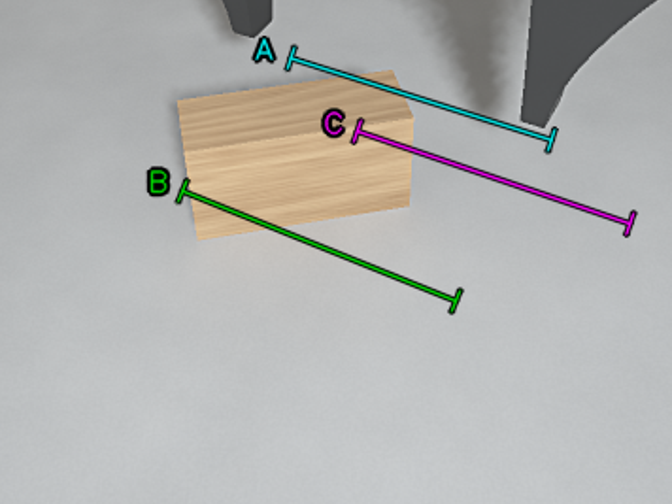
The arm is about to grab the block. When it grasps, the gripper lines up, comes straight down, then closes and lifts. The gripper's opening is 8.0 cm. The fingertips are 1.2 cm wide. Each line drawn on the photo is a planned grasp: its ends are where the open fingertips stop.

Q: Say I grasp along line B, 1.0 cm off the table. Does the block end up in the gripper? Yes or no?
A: No
